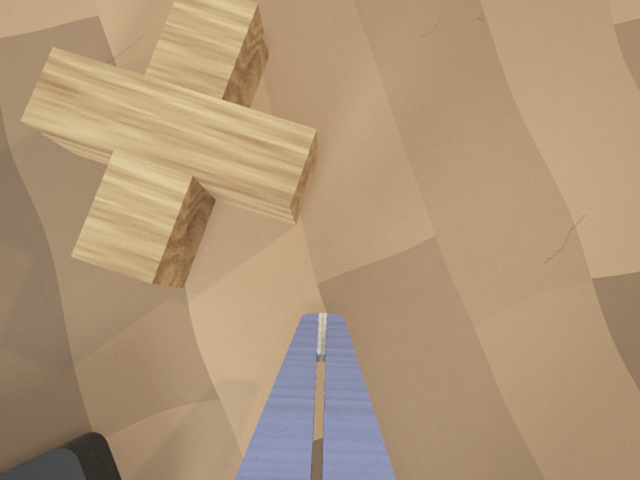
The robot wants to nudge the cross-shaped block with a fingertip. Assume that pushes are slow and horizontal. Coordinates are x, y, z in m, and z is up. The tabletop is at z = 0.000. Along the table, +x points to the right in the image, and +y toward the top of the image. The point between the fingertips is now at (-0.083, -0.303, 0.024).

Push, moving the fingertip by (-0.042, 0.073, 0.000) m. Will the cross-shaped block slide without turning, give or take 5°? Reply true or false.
false
